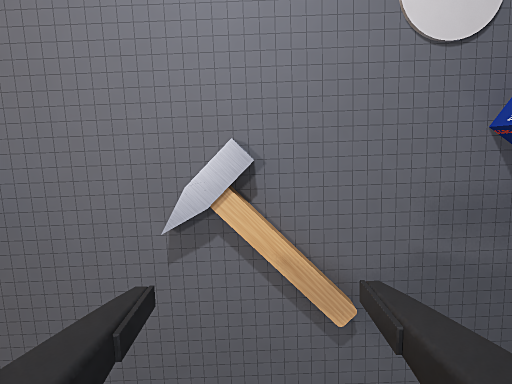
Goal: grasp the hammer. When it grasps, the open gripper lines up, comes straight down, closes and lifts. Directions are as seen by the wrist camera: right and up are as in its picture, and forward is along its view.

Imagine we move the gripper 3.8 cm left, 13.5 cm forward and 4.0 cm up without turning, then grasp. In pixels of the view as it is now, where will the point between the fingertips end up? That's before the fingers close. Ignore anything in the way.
(210, 192)

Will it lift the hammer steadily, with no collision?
Yes

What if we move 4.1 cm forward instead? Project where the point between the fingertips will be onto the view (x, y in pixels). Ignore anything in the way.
(257, 268)

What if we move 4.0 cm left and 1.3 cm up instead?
(156, 261)

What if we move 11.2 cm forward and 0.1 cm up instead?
(256, 243)

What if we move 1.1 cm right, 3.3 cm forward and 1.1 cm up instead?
(279, 251)

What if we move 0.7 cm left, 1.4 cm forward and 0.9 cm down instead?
(241, 302)

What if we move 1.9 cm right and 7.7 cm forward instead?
(285, 254)

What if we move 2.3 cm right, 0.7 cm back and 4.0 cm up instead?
(317, 192)
